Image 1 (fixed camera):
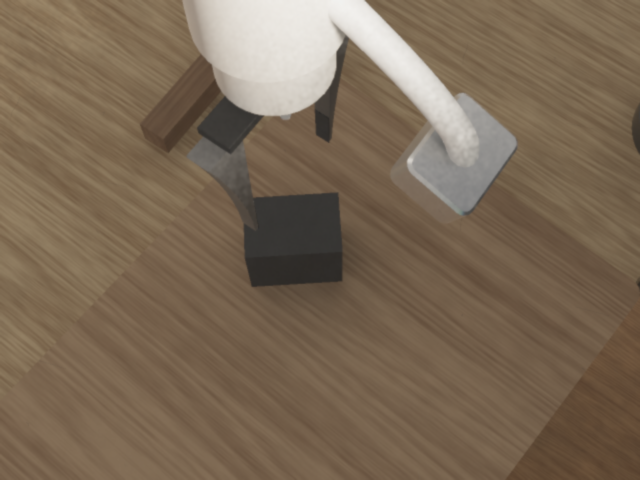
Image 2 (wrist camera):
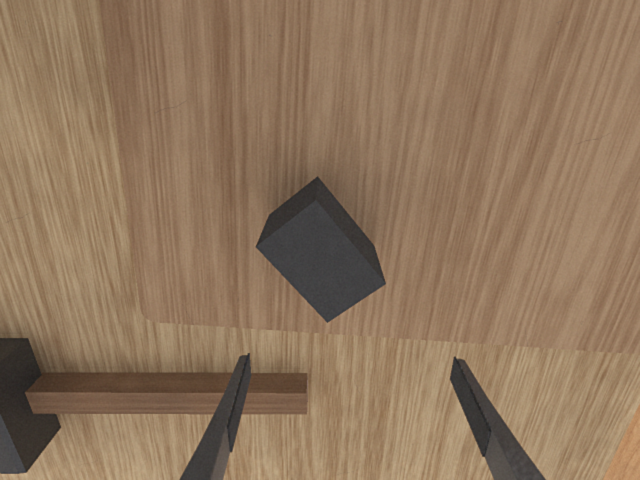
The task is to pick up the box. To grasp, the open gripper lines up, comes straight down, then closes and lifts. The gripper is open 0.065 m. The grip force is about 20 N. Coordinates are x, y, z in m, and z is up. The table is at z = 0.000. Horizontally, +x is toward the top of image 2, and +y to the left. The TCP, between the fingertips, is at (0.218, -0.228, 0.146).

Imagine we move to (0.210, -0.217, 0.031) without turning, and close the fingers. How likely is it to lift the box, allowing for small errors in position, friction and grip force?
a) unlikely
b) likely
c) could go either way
c

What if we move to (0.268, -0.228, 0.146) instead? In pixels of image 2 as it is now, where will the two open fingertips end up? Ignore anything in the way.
(237, 219) and (476, 223)

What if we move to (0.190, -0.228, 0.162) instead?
(248, 470) and (454, 474)
